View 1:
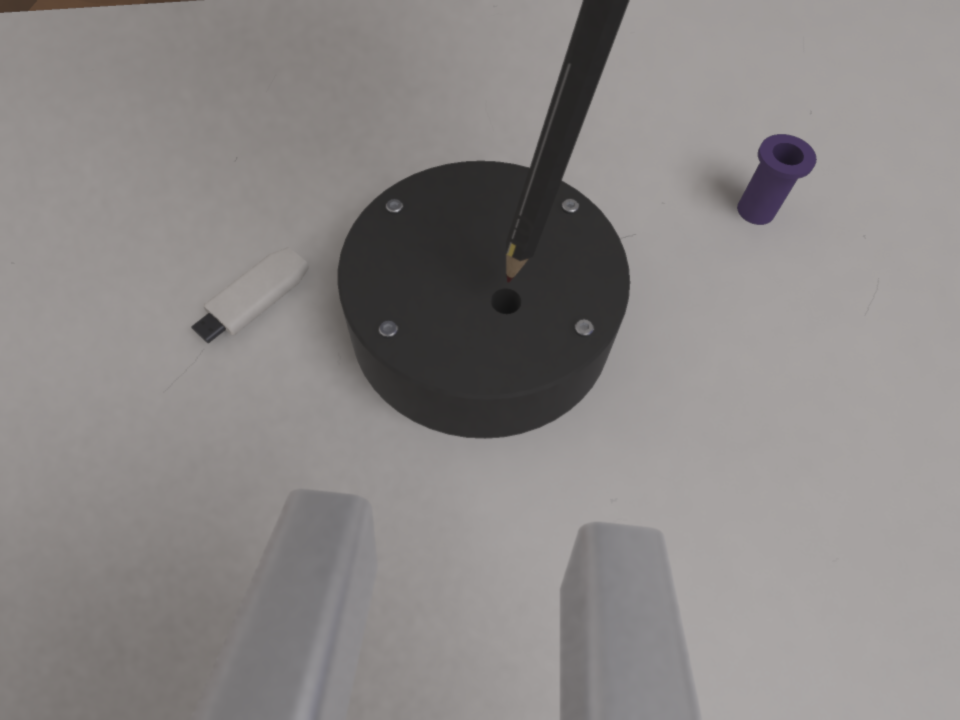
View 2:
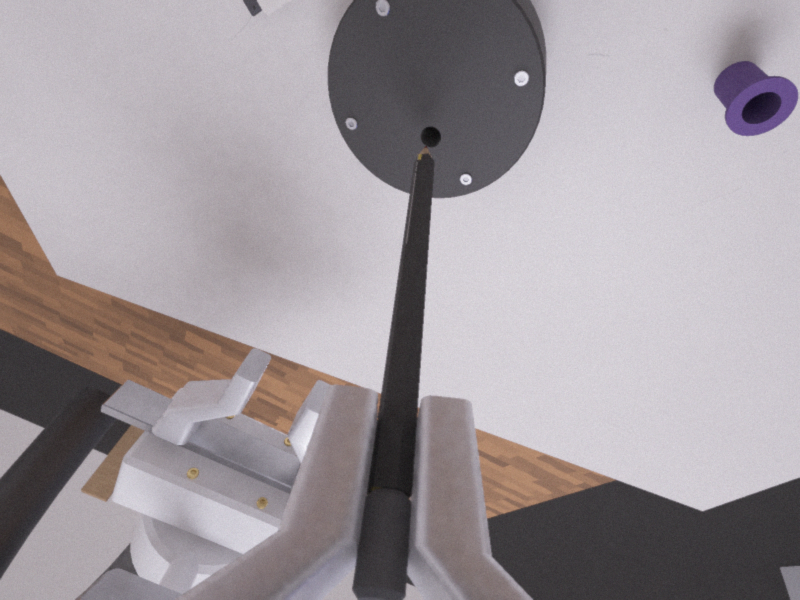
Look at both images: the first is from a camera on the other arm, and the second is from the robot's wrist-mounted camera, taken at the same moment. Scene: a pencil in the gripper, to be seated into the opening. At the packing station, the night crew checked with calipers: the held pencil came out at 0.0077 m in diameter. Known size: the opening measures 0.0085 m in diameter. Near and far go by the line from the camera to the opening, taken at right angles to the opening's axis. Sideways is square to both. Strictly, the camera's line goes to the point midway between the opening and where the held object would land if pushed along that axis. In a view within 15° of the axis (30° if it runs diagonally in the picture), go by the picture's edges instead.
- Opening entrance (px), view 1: (506, 301)
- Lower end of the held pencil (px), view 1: (508, 281)
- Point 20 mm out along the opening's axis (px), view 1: (511, 256)
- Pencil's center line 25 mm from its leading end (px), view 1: (531, 214)
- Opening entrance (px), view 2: (430, 137)
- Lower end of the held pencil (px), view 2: (425, 147)
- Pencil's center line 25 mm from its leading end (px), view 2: (422, 179)
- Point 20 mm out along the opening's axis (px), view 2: (419, 159)
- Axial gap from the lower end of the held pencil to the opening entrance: 9.3 mm
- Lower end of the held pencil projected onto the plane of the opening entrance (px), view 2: (430, 137)
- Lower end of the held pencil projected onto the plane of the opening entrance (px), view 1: (506, 301)

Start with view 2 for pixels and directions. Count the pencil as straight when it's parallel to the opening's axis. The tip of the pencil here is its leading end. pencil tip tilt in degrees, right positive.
-9

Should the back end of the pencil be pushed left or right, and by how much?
Left, 9°

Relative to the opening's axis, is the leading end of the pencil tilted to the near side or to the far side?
Far side

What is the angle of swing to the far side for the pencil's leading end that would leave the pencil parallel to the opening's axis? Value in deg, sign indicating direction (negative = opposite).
-4

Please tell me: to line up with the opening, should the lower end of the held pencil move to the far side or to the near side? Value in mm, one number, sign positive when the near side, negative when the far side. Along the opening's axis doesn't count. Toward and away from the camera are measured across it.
0.0
